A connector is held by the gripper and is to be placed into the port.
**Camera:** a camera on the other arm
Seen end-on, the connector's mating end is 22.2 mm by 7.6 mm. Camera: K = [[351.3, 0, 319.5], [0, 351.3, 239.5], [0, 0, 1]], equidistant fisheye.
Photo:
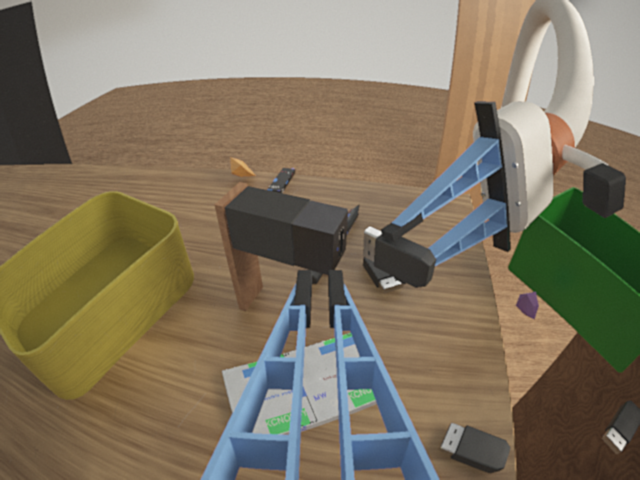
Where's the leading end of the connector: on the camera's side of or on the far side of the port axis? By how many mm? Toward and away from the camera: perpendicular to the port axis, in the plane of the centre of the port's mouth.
Can't tell exactly from this view: probably between 5 mm to the camera's side and 8 mm to the far side. A closer look or another angle would help.
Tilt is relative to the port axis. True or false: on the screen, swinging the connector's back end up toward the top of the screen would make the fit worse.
False
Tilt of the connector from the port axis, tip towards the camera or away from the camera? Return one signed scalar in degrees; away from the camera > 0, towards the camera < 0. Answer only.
17
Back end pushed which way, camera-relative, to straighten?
Away from the camera.
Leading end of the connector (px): (366,241)
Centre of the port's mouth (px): (340,242)
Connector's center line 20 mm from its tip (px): (391,253)
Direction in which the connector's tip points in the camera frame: [-0.74, -0.39, 0.55]
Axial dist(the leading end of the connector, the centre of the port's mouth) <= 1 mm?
No
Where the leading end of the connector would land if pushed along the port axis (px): (342,235)
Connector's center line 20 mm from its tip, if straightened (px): (395,248)
